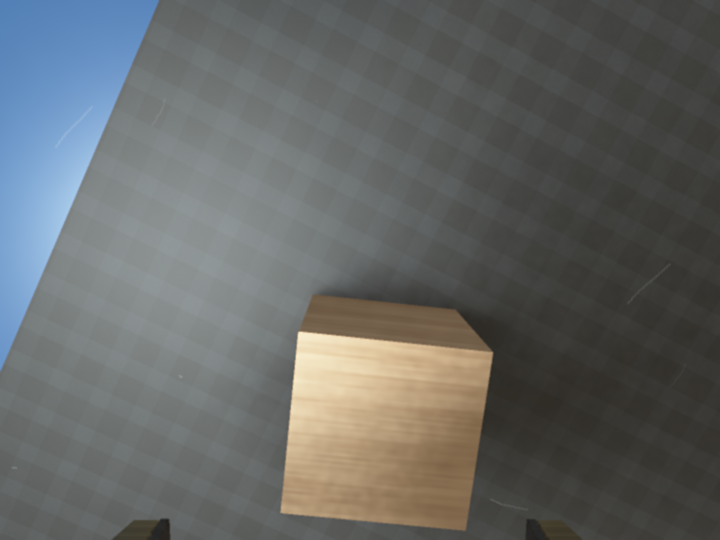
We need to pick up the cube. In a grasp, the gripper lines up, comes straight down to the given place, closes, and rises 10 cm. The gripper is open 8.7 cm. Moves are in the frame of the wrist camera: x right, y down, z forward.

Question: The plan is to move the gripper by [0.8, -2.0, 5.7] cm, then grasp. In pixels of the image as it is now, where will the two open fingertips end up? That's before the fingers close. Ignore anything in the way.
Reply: [252, 397] and [497, 398]

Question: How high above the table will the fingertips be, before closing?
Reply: 0.6 cm

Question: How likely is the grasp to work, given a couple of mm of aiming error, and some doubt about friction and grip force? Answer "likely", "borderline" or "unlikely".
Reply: likely
